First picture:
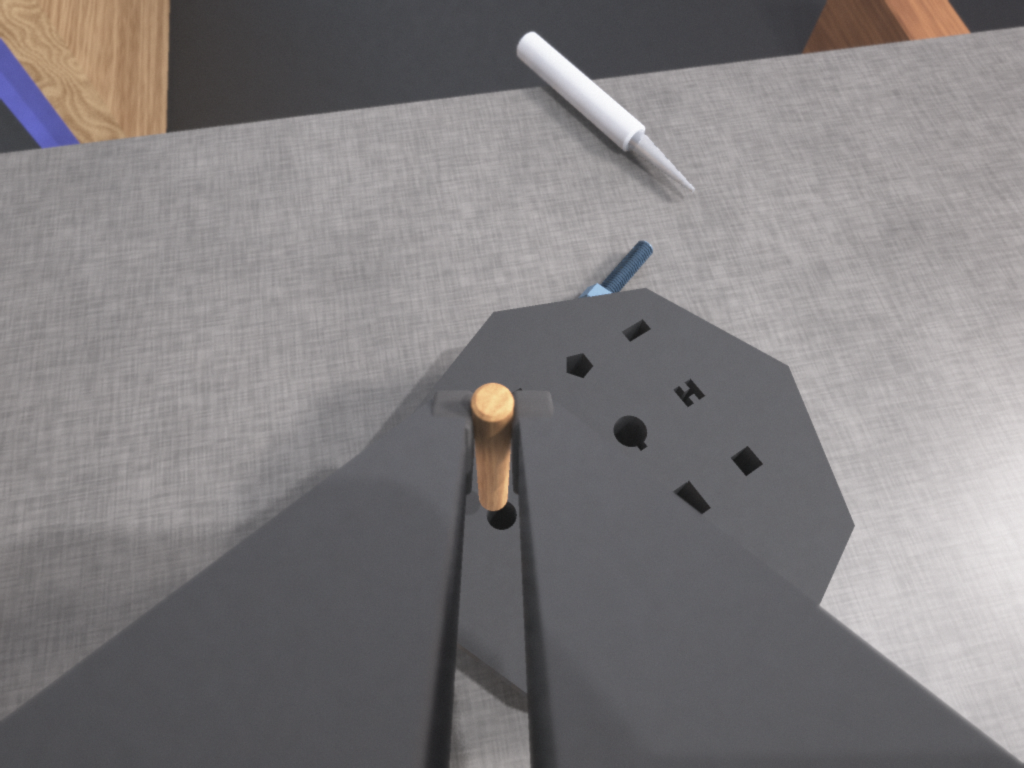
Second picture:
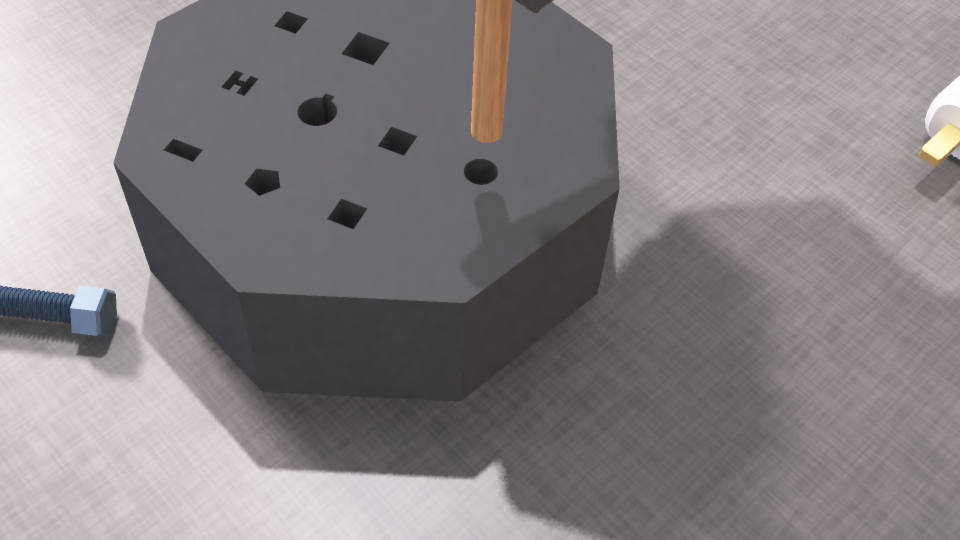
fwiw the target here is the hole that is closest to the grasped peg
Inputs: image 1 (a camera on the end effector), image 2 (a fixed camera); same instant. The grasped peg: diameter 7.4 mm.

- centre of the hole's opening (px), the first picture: [501, 514]
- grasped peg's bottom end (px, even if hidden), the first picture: [493, 497]
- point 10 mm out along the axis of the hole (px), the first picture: [502, 505]
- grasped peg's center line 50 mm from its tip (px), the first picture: [492, 427]
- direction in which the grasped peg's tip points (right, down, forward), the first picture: [-0.02, 0.42, 0.91]
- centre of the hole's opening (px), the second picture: [480, 171]
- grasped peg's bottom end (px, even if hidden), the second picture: [486, 133]
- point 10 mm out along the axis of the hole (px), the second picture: [482, 144]
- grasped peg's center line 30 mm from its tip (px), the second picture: [492, 36]
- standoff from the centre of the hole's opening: 16.1 mm
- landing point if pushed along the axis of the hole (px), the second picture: [484, 178]
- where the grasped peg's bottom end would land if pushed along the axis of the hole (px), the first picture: [493, 513]
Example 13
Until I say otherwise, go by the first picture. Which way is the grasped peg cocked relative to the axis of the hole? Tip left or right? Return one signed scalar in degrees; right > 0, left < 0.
0
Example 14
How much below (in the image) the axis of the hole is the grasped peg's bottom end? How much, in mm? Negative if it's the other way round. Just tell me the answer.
-0.6
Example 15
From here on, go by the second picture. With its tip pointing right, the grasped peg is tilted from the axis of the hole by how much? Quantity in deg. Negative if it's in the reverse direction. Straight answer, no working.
0
